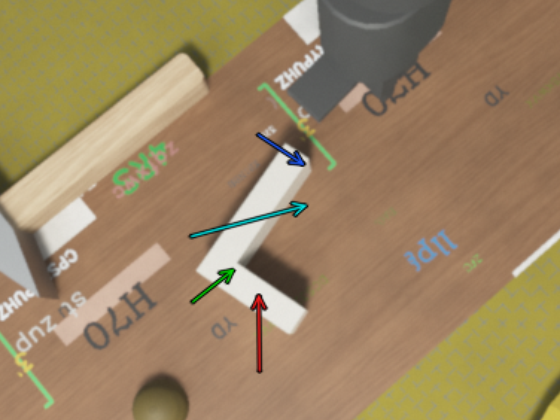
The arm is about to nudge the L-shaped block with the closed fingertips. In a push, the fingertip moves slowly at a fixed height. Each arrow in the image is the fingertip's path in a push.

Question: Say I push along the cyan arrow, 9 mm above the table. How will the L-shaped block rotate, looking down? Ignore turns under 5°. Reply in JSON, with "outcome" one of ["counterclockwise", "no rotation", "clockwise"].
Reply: {"outcome": "clockwise"}
